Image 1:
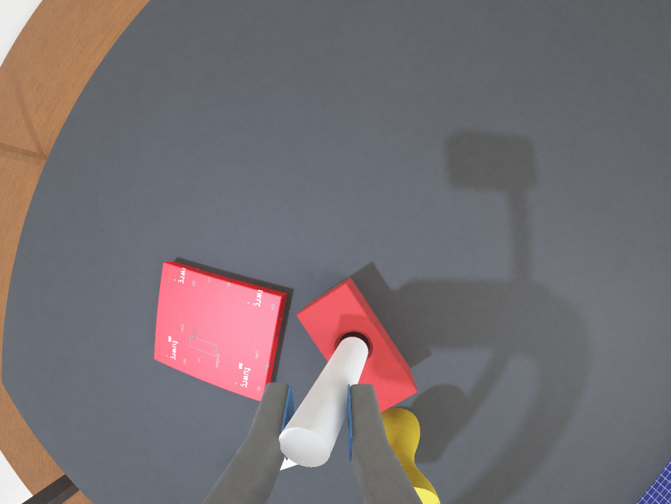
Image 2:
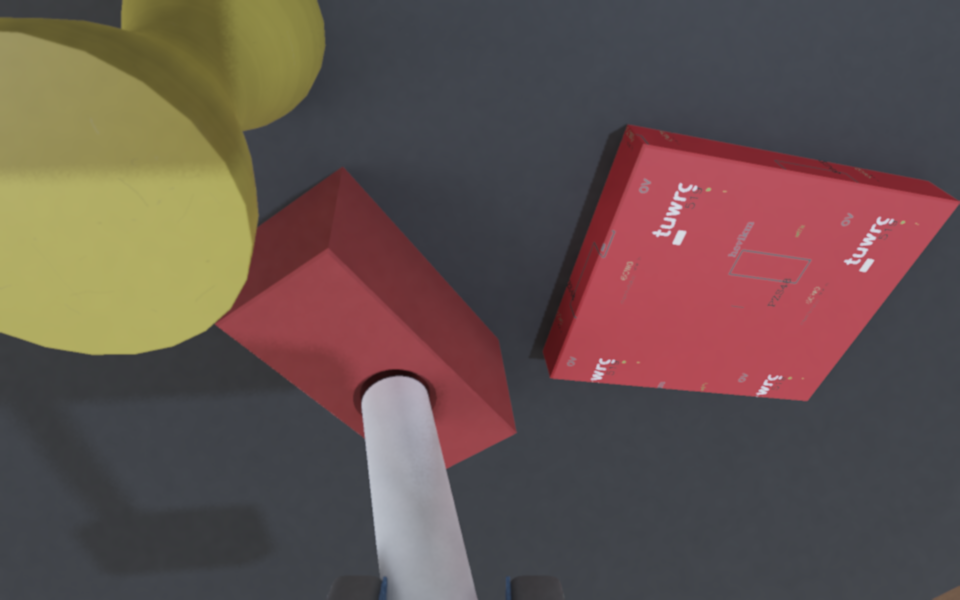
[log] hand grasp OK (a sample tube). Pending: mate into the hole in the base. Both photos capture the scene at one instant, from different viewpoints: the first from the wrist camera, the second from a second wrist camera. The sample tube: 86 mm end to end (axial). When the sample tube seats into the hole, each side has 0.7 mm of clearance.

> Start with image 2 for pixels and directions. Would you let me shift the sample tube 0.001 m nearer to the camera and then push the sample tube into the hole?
Not yet. That move goes the wrong way. Swing the sample tube's rear end 7.1° to the left and 4.7° further from the camera, pivoting on its tip. Shift the sample tube 0.001 m further from the camera. Then slide it straight in.
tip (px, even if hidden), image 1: (353, 350)
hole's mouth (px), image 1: (353, 347)
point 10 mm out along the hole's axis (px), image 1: (352, 353)
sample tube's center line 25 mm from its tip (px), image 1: (344, 369)
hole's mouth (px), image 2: (395, 399)
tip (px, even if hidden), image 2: (394, 399)
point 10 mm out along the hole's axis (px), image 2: (394, 428)
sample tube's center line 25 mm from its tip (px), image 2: (407, 473)
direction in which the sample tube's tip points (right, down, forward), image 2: [-0.23, -0.54, 0.81]
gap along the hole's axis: 0.001 m
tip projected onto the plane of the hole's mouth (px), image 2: (394, 396)
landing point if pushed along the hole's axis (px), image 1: (353, 349)

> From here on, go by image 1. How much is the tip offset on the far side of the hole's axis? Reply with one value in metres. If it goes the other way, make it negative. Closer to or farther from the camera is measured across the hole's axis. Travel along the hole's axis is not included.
0.001

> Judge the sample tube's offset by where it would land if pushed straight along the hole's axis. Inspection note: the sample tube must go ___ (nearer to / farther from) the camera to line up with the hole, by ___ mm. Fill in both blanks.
Nearer to, 1 mm
